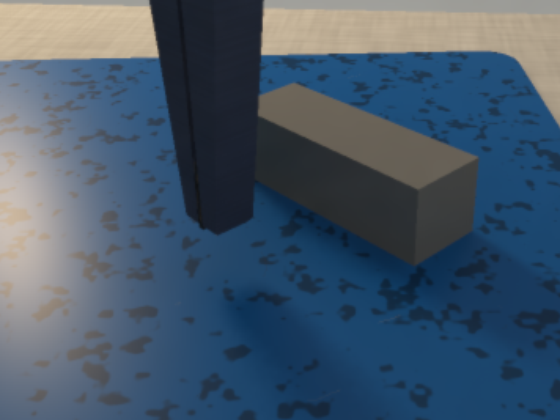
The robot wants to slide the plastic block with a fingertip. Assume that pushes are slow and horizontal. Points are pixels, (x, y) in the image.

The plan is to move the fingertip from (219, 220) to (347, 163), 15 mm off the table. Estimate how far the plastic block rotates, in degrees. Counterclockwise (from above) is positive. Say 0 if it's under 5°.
0
